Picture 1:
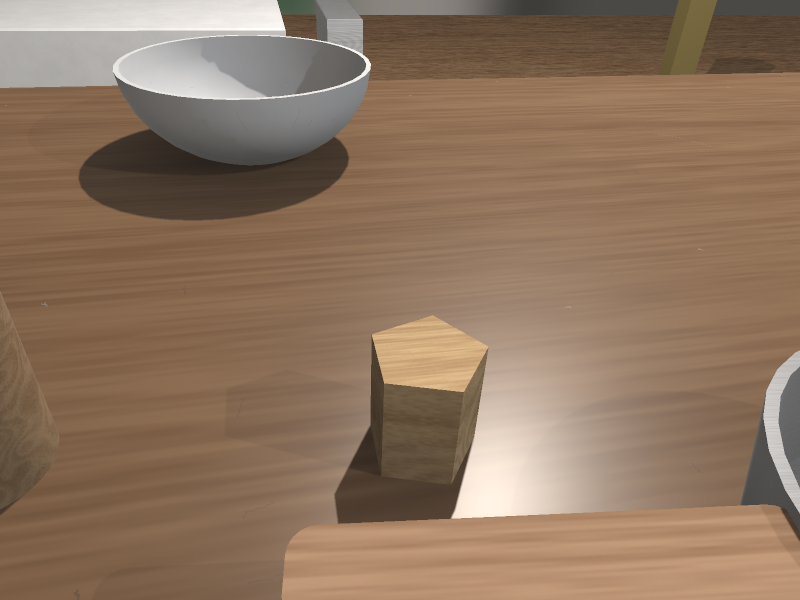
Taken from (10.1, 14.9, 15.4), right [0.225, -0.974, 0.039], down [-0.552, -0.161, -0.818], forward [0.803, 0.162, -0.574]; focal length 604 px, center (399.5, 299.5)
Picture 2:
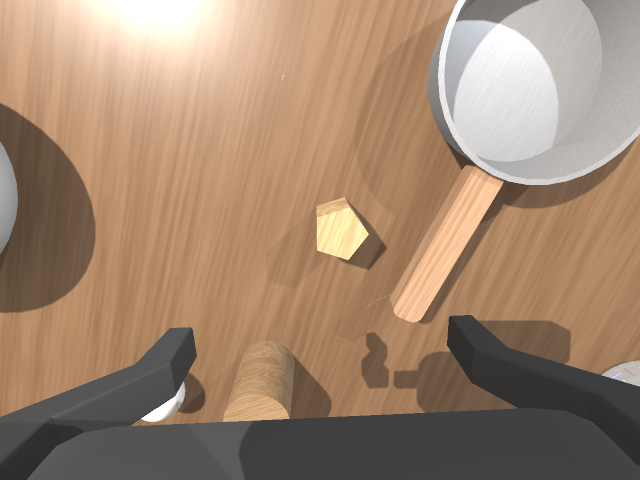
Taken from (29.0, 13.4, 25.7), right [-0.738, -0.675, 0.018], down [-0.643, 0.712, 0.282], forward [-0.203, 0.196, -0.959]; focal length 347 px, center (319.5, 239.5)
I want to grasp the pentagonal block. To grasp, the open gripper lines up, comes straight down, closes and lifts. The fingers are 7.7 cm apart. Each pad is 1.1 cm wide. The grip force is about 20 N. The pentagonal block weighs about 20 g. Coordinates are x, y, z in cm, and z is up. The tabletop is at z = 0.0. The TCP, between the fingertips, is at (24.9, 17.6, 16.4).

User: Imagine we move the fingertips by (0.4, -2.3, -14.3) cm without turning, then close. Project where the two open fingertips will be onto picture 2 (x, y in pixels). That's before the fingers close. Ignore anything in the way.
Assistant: (279, 198) and (391, 194)

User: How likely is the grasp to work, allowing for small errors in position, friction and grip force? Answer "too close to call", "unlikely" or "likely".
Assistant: unlikely
